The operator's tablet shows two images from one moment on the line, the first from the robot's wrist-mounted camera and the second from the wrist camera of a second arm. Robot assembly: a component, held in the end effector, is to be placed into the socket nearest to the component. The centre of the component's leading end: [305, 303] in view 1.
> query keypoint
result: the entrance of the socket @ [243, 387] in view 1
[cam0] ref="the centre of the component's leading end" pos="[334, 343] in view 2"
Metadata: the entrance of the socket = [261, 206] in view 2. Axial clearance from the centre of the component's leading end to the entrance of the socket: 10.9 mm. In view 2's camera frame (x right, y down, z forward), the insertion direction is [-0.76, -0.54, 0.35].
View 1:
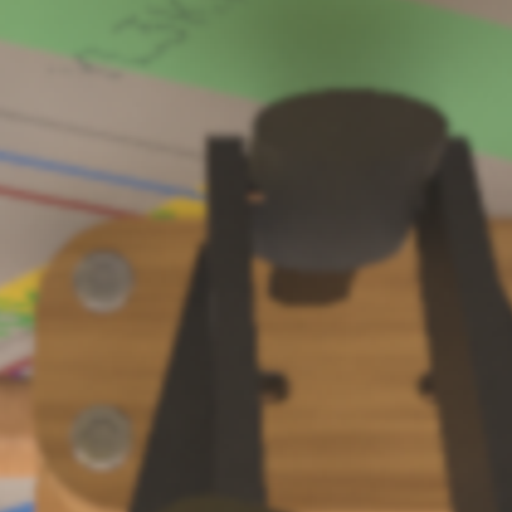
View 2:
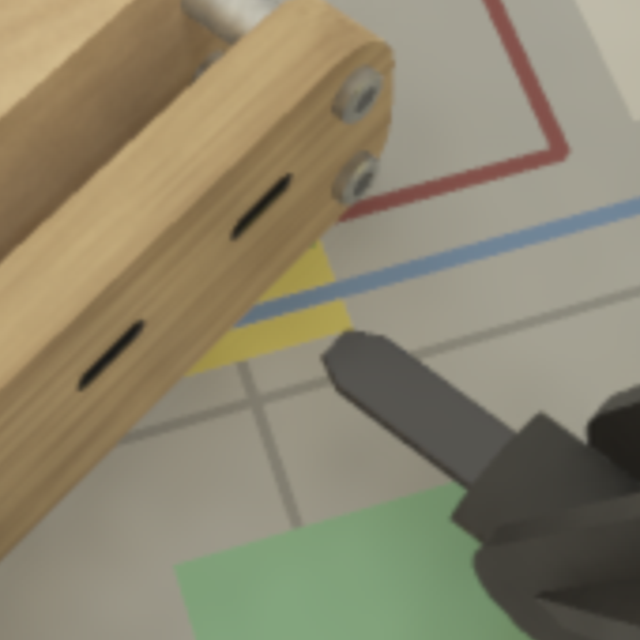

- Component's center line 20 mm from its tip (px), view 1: [327, 217]
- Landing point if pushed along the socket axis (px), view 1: [295, 341]
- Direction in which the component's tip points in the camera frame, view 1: [0.00, 0.46, 0.89]
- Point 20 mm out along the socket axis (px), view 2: [463, 352]
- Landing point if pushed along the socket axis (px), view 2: [227, 264]
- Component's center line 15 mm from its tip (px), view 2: [488, 458]

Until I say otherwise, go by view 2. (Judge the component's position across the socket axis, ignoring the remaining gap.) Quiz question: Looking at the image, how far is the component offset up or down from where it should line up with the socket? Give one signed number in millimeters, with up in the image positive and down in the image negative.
-5.3 mm

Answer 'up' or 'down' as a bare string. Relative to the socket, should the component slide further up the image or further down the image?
up

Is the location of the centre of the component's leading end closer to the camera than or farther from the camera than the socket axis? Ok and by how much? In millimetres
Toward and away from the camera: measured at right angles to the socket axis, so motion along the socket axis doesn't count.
1.6 mm farther

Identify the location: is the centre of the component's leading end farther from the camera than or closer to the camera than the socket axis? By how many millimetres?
1.6 mm farther
